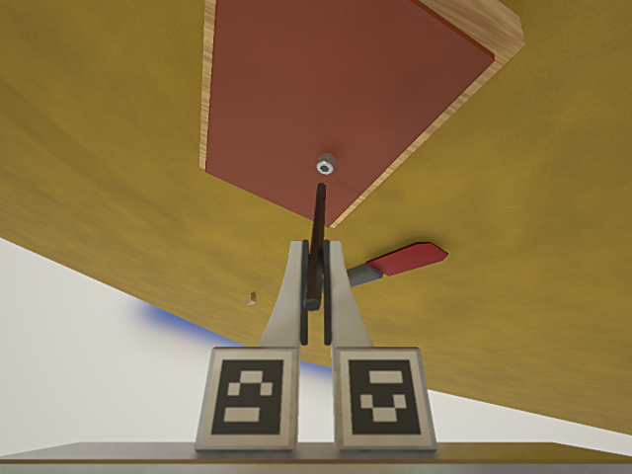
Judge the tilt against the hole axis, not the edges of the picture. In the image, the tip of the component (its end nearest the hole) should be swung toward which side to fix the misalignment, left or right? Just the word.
right
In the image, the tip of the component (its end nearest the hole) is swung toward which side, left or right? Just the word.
left
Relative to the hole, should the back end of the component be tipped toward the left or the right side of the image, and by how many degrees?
Toward the left side, 5 degrees
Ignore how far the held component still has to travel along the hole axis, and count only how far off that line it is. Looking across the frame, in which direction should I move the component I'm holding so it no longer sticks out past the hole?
To the left.
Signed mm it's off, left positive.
-1.1 mm
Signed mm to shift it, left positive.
1.1 mm
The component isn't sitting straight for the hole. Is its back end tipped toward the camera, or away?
Toward
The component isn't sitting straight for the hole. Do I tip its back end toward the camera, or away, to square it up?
Away
